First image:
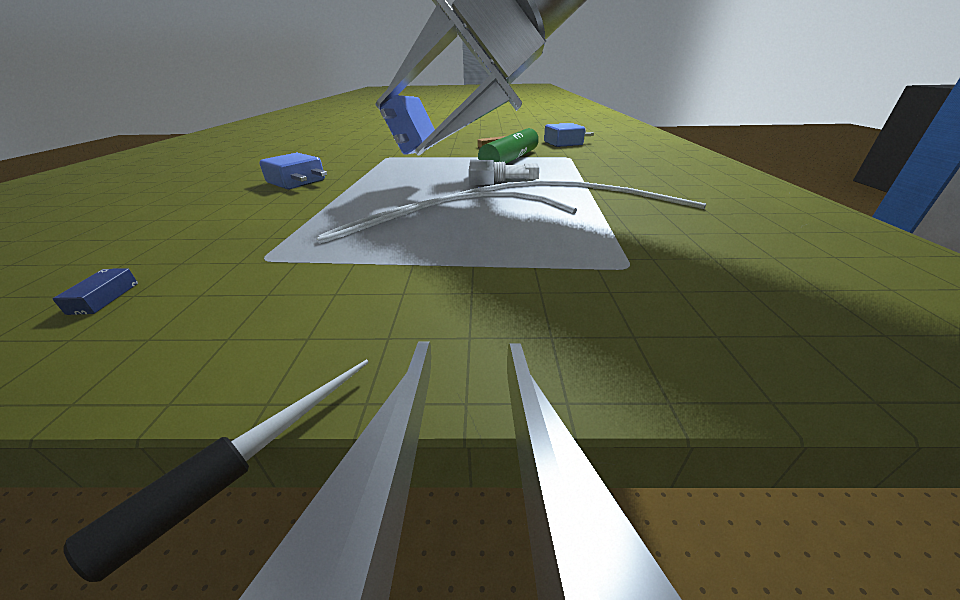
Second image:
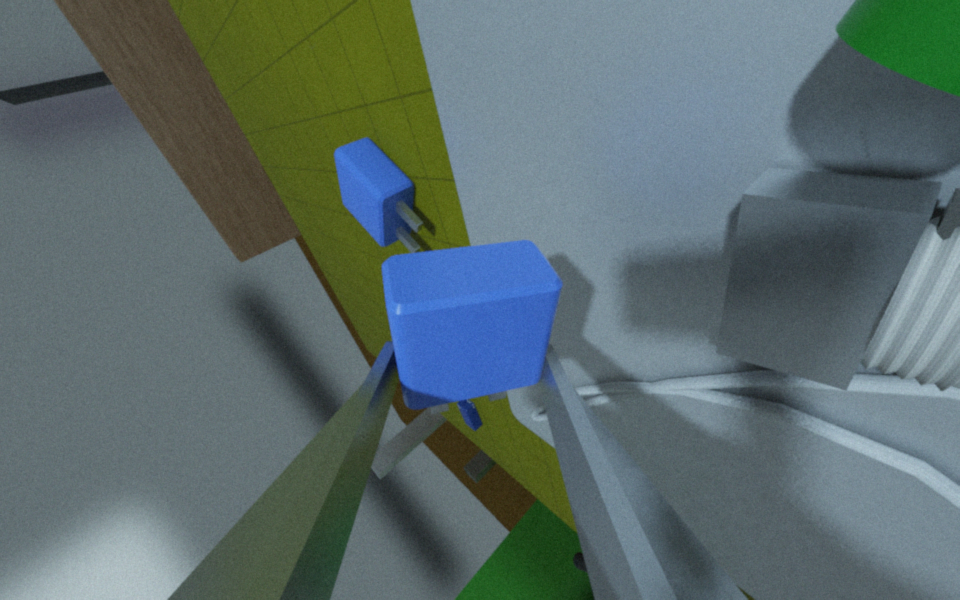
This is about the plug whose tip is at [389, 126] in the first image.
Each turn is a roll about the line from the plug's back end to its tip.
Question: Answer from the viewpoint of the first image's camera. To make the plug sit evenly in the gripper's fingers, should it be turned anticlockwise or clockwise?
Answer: Anticlockwise
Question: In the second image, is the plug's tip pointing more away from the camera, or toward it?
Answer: Away
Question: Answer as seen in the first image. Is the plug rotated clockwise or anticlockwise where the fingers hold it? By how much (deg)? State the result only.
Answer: Clockwise, 15°
